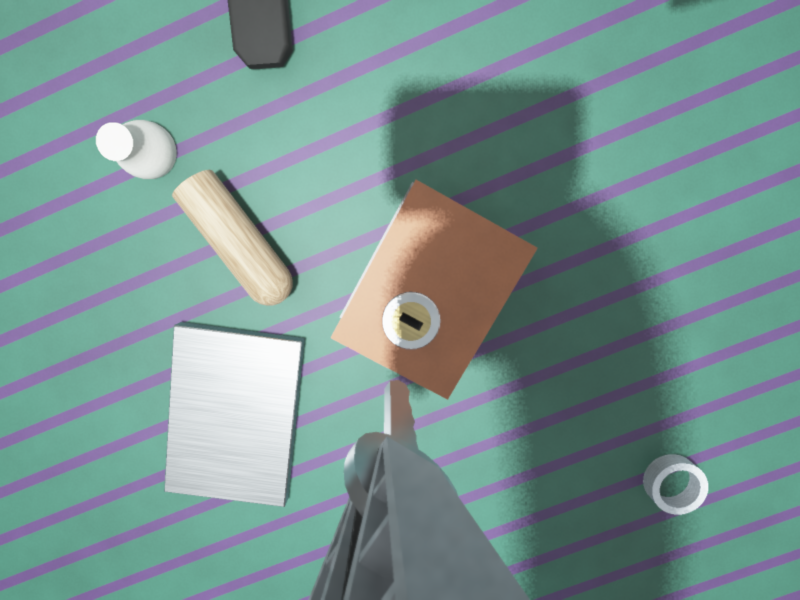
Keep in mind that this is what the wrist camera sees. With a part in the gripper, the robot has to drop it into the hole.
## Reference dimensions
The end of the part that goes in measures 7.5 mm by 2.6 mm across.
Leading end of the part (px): (399, 385)
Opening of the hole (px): (411, 321)
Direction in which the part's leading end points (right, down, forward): [-0.02, -0.33, 0.94]

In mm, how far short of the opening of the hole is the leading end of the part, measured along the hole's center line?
Can't tell exactly from nearly end-on: roughly 35 to 53 mm. A look from the side would settle it.
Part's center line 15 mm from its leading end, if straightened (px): (398, 407)
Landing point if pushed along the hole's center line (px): (400, 348)

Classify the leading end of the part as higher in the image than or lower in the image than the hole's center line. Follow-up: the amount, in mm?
9.3 mm lower

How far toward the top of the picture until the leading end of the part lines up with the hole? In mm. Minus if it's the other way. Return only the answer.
9.3

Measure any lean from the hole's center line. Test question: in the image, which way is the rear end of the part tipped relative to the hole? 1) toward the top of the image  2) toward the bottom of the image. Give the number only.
2

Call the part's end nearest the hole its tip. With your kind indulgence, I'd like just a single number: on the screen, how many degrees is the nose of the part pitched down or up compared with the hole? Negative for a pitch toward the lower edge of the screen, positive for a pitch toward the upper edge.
+10°

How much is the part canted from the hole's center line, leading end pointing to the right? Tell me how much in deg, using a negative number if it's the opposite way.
-2

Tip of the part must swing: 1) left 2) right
2
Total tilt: 10 degrees
